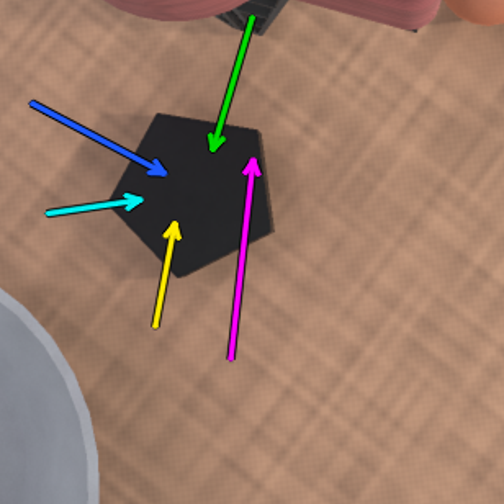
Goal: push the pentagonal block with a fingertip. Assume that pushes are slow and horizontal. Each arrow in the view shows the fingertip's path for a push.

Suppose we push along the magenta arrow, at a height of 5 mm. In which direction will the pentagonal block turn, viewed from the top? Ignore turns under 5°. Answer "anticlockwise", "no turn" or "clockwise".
anticlockwise
